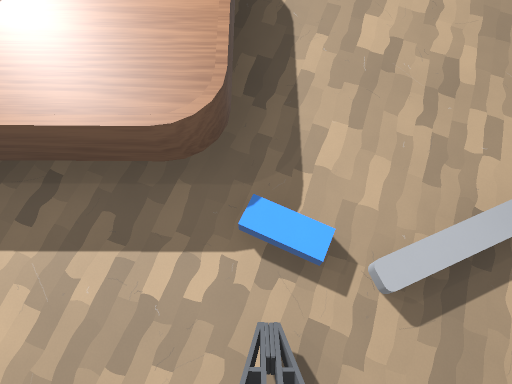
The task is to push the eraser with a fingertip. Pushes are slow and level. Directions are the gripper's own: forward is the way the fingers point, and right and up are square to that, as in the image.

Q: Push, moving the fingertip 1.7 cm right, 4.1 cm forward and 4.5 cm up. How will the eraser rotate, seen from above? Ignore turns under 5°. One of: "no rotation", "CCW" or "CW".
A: CCW

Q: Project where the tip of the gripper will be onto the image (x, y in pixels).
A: (297, 217)

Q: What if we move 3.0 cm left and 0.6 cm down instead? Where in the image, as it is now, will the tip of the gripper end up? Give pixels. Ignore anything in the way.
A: (208, 340)
